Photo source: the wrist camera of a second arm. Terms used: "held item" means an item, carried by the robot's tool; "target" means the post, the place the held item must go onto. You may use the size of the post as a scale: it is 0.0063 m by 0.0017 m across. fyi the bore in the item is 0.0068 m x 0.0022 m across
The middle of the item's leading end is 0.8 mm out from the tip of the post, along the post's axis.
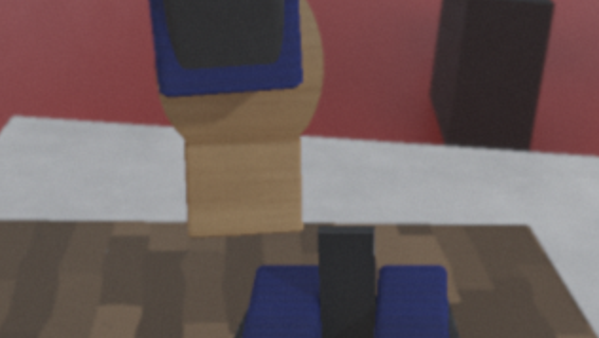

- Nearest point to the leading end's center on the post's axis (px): [346, 222]
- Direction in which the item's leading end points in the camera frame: [0.00, 0.98, 0.19]
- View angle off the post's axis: 61.6°
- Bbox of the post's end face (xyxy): [317, 225, 375, 233]
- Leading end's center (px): [245, 224]
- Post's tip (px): [346, 229]
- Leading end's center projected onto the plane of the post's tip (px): [246, 231]
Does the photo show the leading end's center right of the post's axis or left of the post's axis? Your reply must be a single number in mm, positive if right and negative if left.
-11.0
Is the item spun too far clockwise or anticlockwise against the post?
anticlockwise
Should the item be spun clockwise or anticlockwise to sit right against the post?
clockwise
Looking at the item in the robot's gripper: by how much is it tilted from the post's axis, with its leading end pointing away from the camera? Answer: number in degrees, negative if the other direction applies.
-8.4
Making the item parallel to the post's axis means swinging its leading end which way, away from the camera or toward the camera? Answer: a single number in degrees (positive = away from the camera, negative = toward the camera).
+8.4
